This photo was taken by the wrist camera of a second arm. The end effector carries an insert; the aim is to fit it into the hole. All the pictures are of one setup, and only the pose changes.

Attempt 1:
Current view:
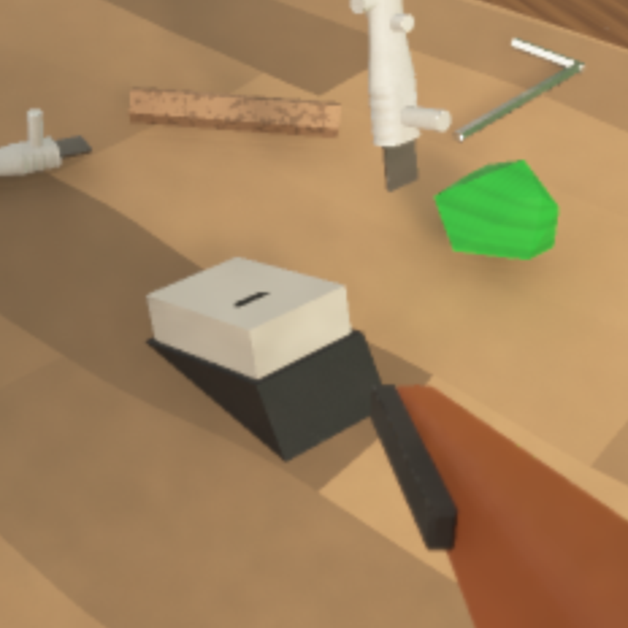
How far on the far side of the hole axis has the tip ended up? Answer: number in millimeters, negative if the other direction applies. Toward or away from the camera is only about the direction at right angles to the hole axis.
-0.4

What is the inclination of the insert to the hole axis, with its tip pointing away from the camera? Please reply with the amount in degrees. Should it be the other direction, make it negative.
2

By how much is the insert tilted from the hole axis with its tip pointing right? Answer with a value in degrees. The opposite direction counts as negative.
0

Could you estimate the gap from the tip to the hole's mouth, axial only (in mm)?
19.1

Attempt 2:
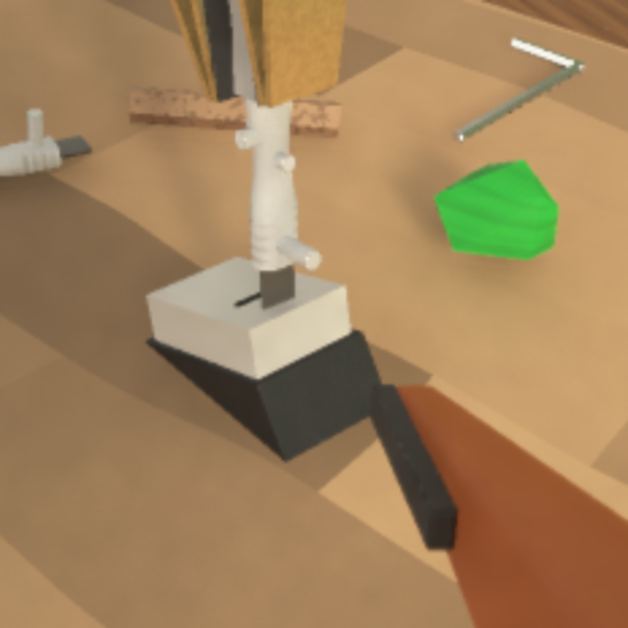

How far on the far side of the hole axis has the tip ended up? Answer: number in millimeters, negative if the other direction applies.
-4.9

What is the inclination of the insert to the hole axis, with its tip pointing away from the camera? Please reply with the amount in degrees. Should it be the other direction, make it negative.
8

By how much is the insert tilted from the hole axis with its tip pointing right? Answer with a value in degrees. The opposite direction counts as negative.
-6

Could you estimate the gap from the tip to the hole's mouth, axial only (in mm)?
0.3

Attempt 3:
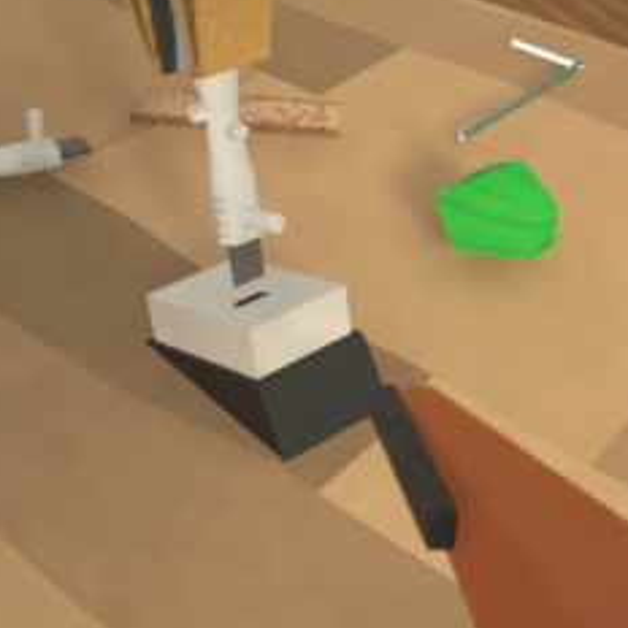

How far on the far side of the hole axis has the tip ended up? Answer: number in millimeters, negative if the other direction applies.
0.0

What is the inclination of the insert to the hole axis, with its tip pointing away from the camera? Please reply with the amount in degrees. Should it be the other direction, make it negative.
0

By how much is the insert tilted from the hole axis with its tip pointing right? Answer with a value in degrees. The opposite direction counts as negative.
0

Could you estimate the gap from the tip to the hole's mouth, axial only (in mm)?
4.0

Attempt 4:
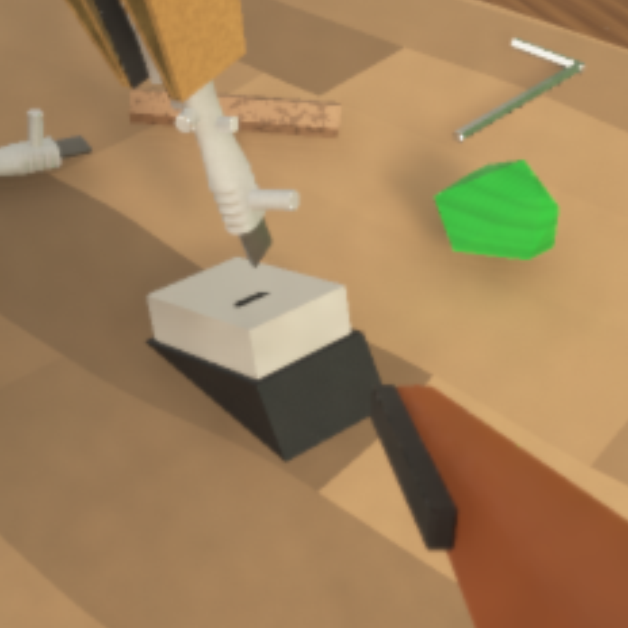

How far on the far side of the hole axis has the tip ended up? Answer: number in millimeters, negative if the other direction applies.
-2.0

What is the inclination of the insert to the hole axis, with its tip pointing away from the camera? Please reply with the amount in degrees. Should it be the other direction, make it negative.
17

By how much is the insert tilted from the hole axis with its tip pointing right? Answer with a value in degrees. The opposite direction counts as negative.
11

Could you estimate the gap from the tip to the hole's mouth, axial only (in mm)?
9.6
